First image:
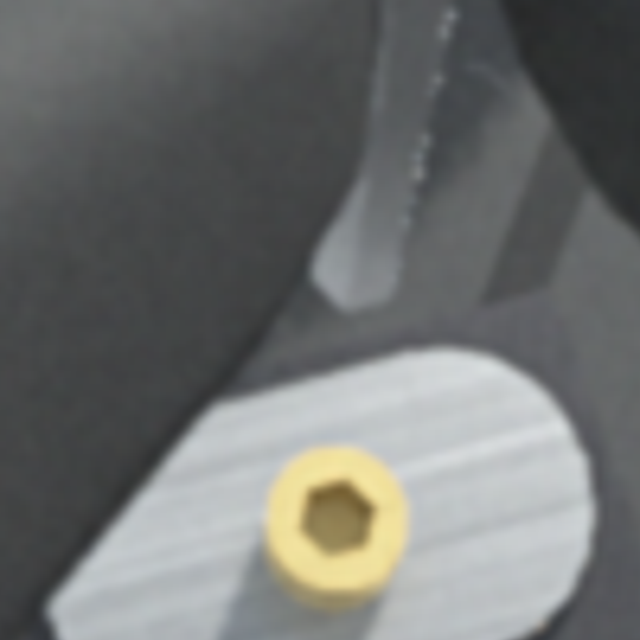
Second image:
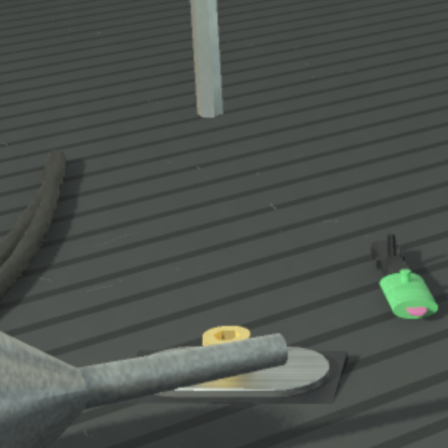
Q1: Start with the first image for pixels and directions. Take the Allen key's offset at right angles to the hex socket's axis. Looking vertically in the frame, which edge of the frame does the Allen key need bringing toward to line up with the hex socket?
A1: The bottom edge

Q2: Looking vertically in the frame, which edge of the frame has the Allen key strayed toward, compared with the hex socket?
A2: The top edge

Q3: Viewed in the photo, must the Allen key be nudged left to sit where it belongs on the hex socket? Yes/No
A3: No
